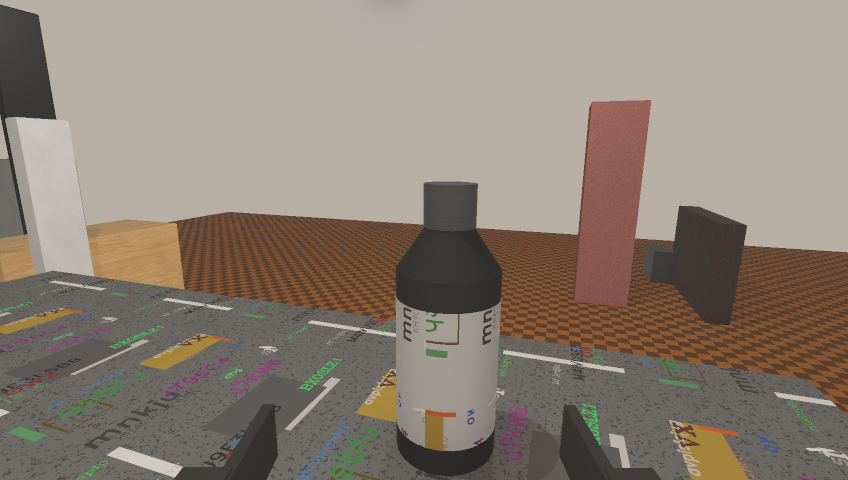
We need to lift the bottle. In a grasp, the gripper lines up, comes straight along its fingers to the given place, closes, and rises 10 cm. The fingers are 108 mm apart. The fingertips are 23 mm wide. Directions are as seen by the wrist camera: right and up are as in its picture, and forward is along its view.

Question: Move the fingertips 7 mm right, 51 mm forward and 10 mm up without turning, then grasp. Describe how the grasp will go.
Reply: A finger catches its edge, and pushes it aside.
